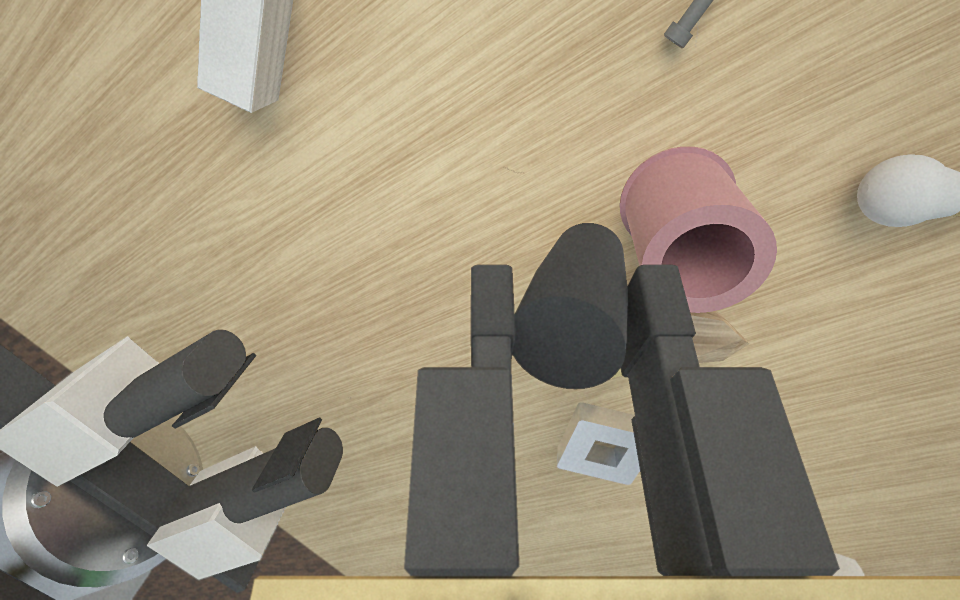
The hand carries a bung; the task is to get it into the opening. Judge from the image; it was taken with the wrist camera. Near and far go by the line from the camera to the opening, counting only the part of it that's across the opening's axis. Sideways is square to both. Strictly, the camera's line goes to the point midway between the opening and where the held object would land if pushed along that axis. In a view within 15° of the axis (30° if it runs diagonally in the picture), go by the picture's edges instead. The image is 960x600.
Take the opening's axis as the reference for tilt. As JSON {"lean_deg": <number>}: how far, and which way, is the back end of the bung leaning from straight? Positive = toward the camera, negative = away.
{"lean_deg": 4}
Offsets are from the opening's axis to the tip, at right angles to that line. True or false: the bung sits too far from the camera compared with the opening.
False
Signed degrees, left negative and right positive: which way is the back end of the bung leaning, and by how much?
-9°
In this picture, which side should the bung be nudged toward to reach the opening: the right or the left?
It should be nudged toward the right.
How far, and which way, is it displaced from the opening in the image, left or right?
31.4 mm left
